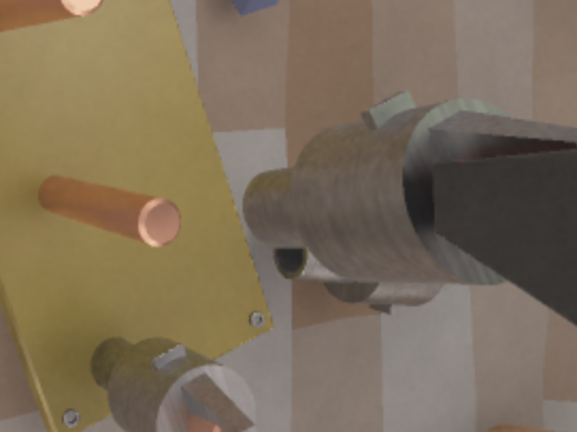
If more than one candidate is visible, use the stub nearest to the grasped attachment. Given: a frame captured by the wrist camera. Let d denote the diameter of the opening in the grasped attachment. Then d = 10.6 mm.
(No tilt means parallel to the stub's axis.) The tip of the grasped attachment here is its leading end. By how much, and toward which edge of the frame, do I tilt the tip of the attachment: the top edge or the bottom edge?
10.5° toward the top edge
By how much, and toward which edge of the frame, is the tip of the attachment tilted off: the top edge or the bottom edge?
10.5° toward the bottom edge
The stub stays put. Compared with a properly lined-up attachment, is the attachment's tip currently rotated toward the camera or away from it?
The tip is rotated 3.2° away from the camera.
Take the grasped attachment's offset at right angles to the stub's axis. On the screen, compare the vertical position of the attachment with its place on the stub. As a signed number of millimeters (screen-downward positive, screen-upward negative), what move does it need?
+7.4 mm
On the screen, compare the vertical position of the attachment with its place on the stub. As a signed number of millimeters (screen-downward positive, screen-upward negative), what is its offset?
-7.4 mm
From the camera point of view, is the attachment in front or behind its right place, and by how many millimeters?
Behind, 9.5 mm
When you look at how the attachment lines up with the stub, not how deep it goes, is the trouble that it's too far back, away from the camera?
Yes
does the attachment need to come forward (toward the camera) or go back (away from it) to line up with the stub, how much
forward, 9.5 mm
